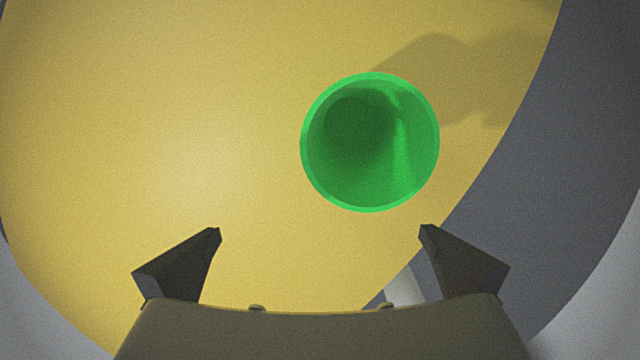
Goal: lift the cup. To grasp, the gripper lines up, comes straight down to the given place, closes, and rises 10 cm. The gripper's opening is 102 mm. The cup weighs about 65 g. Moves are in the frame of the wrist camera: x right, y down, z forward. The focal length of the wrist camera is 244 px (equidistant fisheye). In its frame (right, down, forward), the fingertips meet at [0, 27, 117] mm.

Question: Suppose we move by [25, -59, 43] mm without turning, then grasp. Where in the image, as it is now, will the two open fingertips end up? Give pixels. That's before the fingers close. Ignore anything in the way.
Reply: [281, 133] and [427, 134]

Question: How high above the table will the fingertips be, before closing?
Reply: 53 mm

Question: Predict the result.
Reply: It's held firmly, and lifts cleanly.
